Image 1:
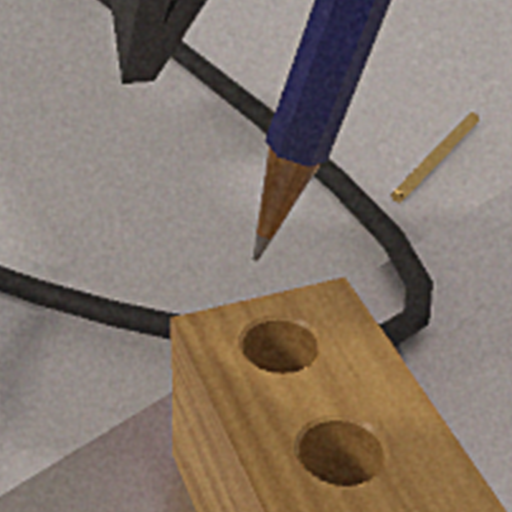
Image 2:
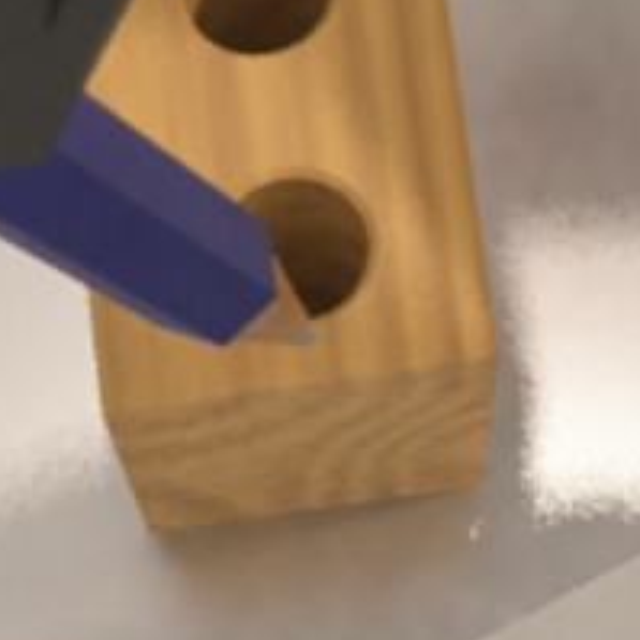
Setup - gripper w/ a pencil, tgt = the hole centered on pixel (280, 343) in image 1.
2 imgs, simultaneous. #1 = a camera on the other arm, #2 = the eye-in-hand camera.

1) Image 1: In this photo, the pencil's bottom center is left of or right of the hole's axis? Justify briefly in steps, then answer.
Bottom at (255, 259), hole at (280, 343)
Gap along the axis ≈ 9.8 mm
Pushed straight in, it lands at (252, 300)
Its miss has a component of 30.9 px left
Scale that way ≈ 5.62 px/mm
Offset = 30.9 / 5.62 = 5.5 mm
Answer: Left

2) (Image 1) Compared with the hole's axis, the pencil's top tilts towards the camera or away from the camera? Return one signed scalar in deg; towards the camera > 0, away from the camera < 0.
-11

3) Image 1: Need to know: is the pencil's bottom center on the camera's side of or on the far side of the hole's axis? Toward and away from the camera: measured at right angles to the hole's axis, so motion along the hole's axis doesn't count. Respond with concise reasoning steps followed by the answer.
Image 1: bottom at (255, 259), hole at (280, 343)
Image 2: bottom at (310, 338), hole at (291, 246)
Let g be the gap along the axis, d the offset away from image 1's camera, and s the offset to the right in image 1
s ≈ -5.5 mm
In image 1 it looks 14.4 mm out along the axis: 0.71 g + 0.7 d + 0.01 s = 14.4
In image 2 it looks -7.5 mm out along the axis: 0.37 g - 0.85 d + 0.38 s = -7.5
Solving: g = 9.9 mm, d = 10.7 mm
Answer: Far side

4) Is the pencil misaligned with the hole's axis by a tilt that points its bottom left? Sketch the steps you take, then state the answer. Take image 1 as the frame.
Bottom at (255, 259)
30 mm back along its center line: (314, 102)
If it were straight, that would be at (265, 112)
The difference has a component of 48.3 px right
At about 6.41 px/mm, that's 48.3 / 6.41 = 7.5 mm
Its top leans asin(7.5 / 30) = 14° that way, so its bottom points left
Answer: Yes
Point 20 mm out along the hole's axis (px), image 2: (281, 150)
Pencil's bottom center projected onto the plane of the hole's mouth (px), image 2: (314, 377)
